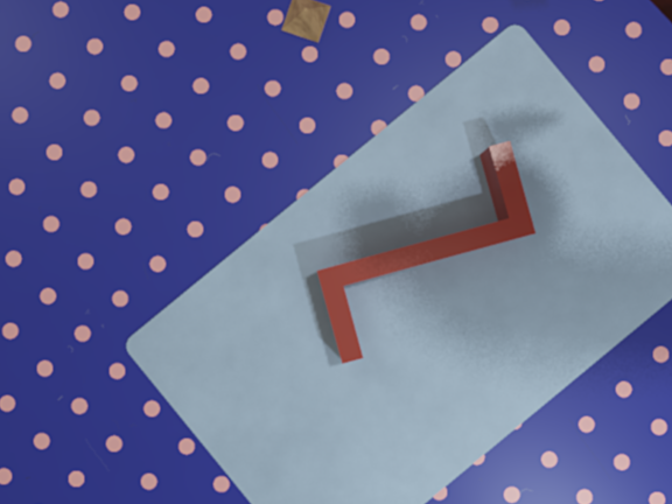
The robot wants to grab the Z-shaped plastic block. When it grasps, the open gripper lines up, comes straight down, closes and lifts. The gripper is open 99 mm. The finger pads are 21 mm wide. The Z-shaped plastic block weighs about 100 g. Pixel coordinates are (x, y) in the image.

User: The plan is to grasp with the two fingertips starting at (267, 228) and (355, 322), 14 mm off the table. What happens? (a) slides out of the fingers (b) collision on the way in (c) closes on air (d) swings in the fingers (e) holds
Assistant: b
